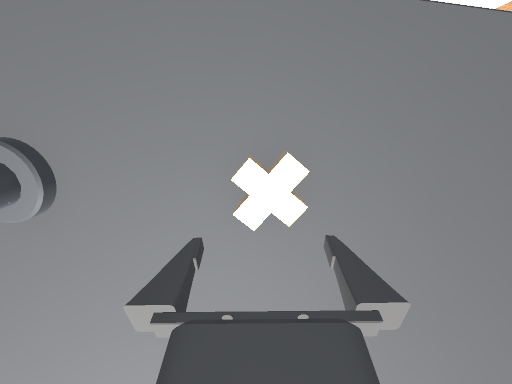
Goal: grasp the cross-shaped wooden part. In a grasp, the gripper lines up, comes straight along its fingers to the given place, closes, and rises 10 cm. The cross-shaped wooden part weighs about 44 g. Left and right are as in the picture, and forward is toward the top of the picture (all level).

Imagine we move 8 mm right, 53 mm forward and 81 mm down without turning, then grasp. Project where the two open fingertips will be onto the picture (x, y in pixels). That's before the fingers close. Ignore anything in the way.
(227, 149) and (315, 147)

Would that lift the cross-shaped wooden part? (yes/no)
no
